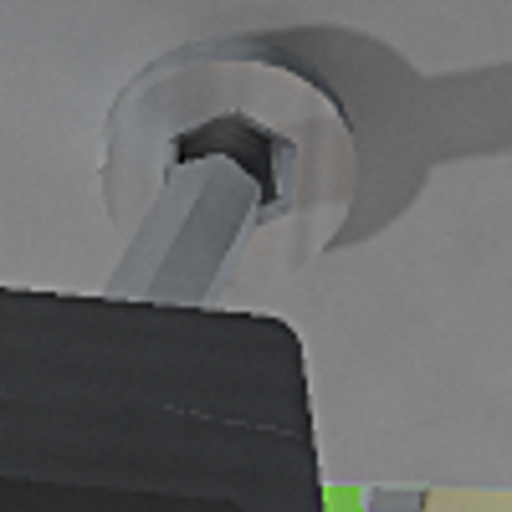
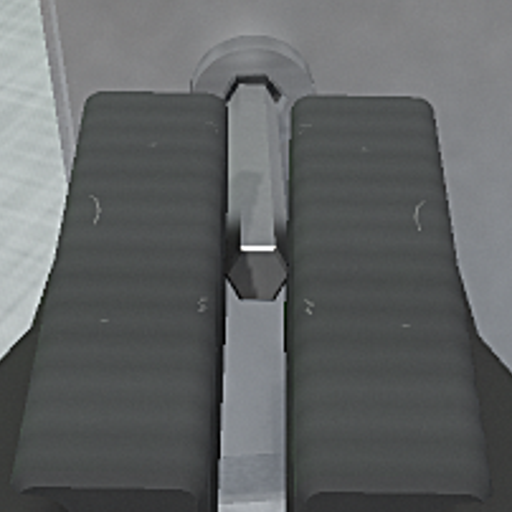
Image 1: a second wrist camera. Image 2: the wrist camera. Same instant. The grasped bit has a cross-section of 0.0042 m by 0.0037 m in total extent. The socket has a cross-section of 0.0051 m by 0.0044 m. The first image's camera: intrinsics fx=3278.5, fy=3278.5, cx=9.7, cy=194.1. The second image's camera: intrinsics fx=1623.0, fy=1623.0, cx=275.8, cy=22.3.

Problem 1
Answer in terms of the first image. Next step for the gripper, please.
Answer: Tilt the grasped bit's rear end 17° to the right and 4° away from the viewer, pivoting on its leading end. Turn it 5° anticlockwise, as seen from its rear end. Move the grasped bit 0.6 mm to the right. Then slide it straight in.
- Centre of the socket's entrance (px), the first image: [229, 176]
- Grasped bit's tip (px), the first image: [216, 195]
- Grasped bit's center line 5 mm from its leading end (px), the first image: [187, 248]
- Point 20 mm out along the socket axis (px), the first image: [270, 423]
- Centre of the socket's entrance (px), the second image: [253, 100]
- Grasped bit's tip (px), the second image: [251, 104]
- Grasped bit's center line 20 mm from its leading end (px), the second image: [254, 177]
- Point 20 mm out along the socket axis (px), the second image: [261, 243]
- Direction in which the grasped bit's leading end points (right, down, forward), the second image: [-0.02, -0.22, 0.98]
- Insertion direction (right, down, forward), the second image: [-0.05, -0.50, 0.86]
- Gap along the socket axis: 1.5 mm
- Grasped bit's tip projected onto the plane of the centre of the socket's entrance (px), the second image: [250, 94]
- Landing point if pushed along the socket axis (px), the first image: [214, 178]
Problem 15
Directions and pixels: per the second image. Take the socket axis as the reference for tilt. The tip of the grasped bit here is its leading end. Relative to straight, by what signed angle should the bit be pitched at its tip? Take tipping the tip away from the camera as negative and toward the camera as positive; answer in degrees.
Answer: +17°
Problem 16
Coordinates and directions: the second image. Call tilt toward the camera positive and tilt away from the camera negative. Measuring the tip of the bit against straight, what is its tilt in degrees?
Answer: -17°
